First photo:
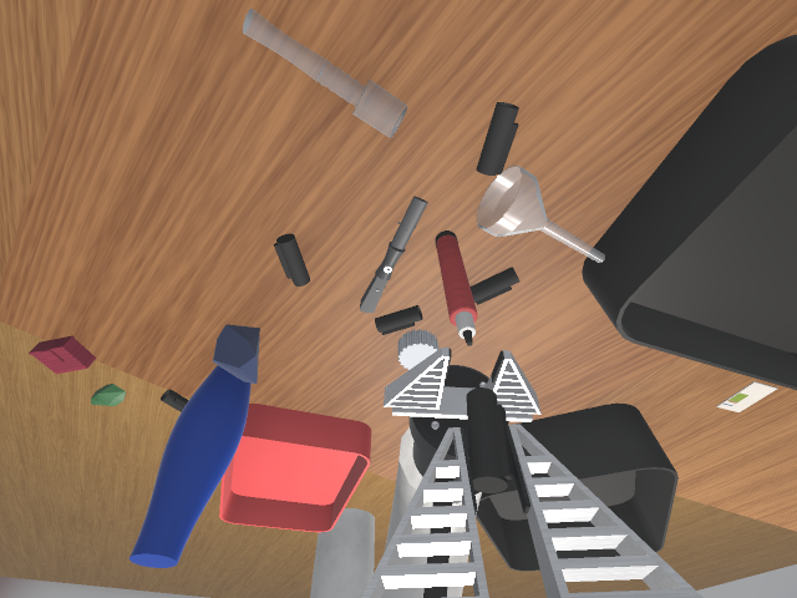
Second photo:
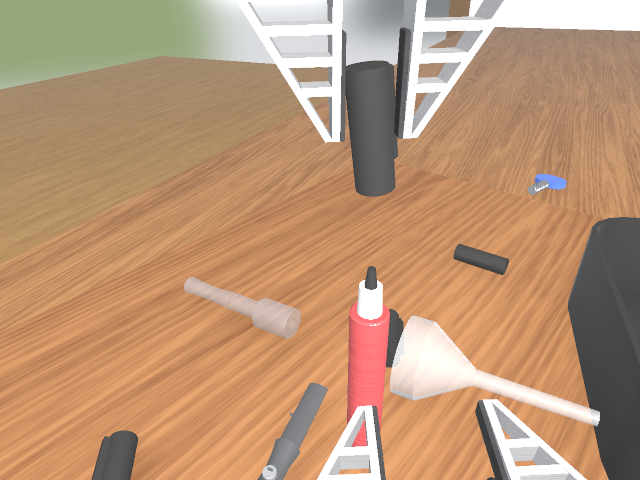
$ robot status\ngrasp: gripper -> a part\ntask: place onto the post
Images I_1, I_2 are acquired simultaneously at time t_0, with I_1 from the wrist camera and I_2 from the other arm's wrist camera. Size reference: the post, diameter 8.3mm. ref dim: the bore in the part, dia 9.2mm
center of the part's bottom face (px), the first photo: (481, 396)
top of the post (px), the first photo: (469, 344)
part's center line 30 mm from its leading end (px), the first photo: (488, 476)
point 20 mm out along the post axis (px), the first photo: (478, 381)
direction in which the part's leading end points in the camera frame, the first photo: [0.10, -0.63, 0.77]
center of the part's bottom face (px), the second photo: (375, 188)
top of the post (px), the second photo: (371, 268)
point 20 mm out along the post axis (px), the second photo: (374, 210)
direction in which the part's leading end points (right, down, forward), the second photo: [0.13, 0.85, 0.52]
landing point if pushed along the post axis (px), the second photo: (371, 268)
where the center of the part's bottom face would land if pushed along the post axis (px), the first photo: (469, 344)

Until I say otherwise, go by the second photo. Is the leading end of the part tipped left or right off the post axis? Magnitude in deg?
right, 7°

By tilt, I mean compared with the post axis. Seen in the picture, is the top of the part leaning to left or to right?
left

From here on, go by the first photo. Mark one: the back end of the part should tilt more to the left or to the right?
right

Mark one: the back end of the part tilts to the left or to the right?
left
